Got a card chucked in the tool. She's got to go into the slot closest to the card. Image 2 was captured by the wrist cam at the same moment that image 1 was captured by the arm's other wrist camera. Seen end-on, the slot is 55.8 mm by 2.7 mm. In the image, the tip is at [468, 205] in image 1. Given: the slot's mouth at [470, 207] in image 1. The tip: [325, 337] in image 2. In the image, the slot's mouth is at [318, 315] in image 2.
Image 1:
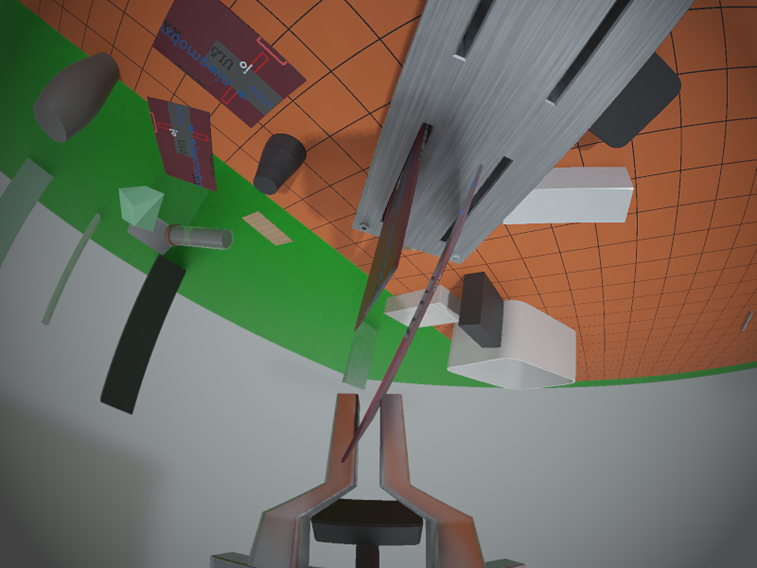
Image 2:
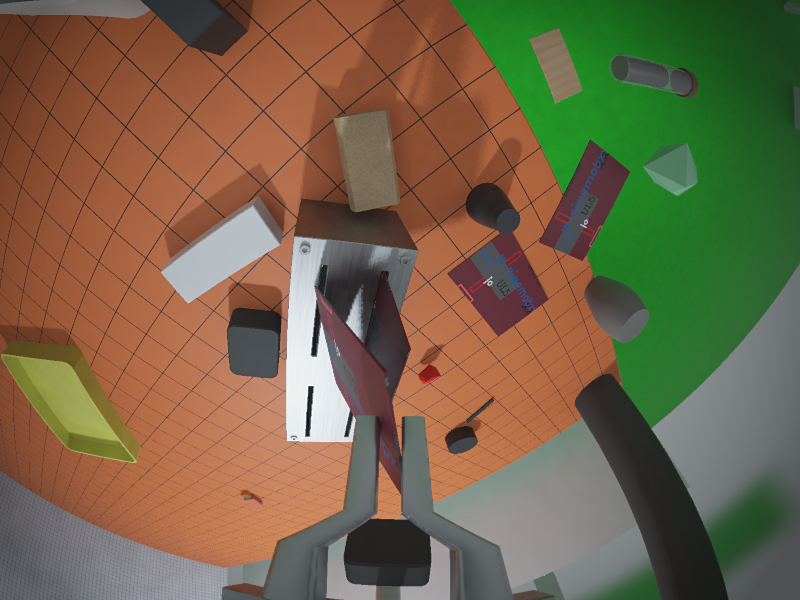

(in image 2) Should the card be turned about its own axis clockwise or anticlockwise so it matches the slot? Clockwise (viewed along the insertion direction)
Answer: clockwise
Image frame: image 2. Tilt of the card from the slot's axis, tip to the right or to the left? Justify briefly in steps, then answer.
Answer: Tip at [325, 337]
50 mm back along its center line: [357, 389]
If it were straight, that would be at [331, 422]
The difference has a component of 26.9 px to the right
At about 2.66 px/mm, that's 26.9 / 2.66 = 10.1 mm
Its tail end leans asin(10.1 / 50) = 12° that way, so its tip points to the left
Final answer: left
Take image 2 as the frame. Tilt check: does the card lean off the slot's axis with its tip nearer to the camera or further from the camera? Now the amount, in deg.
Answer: 18 degrees further
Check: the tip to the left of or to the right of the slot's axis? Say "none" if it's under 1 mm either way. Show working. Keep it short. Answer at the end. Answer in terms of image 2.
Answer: Tip at [325, 337], slot at [318, 315]
Gap along the axis ≈ 7.5 mm
Pushed straight in, it lands at [325, 328]
Its miss has a component of 6.7 px to the right
Scale that way ≈ 1.98 px/mm
Offset = 6.7 / 1.98 = 3.4 mm
Final answer: right
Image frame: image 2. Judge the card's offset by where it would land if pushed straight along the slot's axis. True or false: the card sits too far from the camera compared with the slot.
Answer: True
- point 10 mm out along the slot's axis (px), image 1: [469, 226]
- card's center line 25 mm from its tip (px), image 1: [441, 267]
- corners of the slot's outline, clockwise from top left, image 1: [504, 157], [511, 160], [445, 243], [440, 241]
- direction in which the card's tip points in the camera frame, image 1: [0.43, -0.89, 0.13]
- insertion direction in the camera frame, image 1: [0.22, -0.87, 0.43]
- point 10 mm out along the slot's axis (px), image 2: [318, 328]
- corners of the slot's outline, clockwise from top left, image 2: [321, 265], [327, 266], [316, 356], [311, 355]
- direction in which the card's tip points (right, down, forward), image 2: [-0.42, -0.27, 0.87]
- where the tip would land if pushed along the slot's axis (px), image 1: [469, 190]
